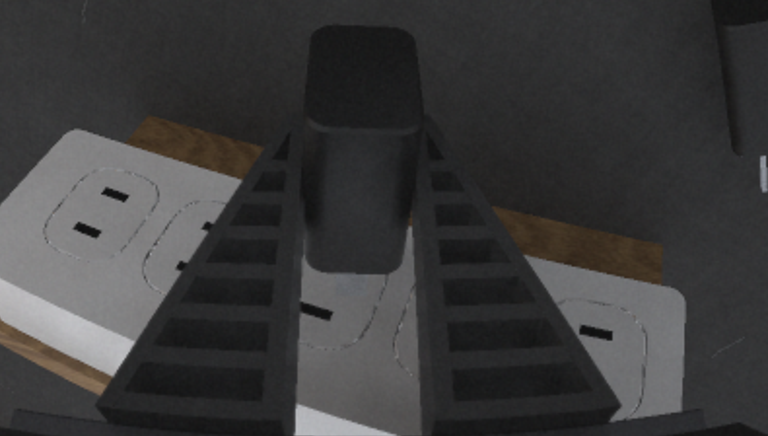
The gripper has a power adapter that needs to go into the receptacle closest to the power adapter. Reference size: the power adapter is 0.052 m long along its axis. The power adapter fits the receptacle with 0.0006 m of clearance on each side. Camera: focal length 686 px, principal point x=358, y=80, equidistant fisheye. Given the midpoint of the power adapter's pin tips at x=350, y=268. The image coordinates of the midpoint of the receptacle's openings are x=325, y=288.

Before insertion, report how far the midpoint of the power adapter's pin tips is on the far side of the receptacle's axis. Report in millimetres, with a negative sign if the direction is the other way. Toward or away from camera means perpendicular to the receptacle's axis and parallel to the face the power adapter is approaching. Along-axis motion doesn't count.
1.9
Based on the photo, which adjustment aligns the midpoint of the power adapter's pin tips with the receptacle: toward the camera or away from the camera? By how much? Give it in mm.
toward, 1.9 mm
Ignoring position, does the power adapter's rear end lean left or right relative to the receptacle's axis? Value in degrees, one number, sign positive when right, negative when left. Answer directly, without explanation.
1
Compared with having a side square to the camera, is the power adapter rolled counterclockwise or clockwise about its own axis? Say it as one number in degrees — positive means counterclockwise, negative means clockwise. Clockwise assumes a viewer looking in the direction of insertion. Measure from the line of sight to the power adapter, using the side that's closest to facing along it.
3
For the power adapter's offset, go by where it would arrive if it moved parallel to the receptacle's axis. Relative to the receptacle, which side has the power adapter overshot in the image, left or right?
Right
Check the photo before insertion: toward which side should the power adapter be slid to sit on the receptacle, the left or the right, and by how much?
The left, 5.3 mm
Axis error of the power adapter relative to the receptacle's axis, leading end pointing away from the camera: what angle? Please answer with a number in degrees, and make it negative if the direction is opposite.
0
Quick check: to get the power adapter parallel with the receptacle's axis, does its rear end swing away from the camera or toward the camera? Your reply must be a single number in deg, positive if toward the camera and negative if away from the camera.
0
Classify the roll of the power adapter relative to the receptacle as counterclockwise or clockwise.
counterclockwise
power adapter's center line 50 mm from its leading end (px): x=363, y=82
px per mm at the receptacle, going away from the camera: 3.8
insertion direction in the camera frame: [-0.02, 0.79, 0.61]
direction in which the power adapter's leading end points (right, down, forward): [-0.05, 0.79, 0.61]
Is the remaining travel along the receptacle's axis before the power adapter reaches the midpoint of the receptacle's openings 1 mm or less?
no
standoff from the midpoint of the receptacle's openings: 4.5 mm
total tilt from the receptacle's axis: 1°
